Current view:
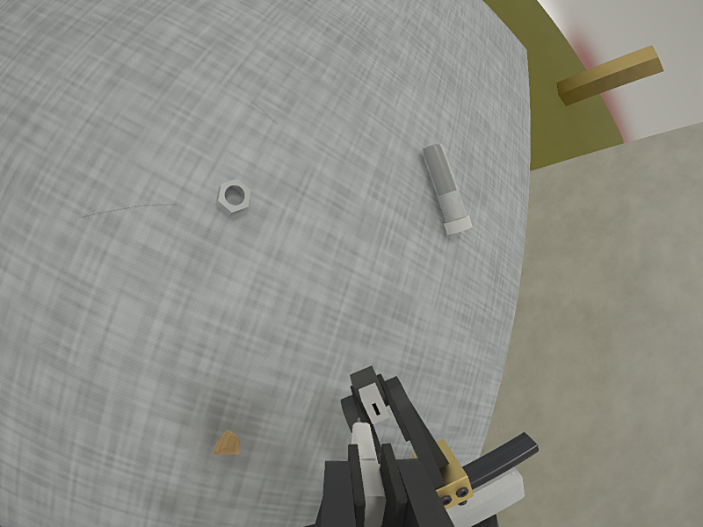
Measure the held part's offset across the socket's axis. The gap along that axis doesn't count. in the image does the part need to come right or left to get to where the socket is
right
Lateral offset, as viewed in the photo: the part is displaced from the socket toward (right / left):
Left
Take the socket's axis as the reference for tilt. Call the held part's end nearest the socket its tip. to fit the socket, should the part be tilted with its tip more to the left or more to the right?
left
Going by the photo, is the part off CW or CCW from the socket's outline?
It's off 27° CW.
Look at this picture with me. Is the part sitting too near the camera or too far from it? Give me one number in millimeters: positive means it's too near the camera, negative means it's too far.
-0.8 mm
